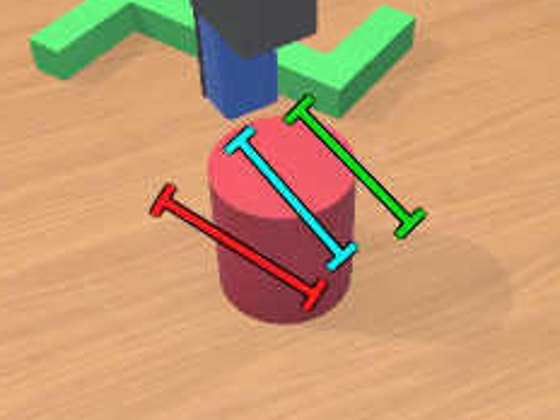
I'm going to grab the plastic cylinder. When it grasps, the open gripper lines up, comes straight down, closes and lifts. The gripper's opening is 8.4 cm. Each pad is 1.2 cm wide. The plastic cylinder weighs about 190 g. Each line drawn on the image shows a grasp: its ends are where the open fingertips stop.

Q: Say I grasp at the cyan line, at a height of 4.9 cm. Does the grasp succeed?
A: Yes.
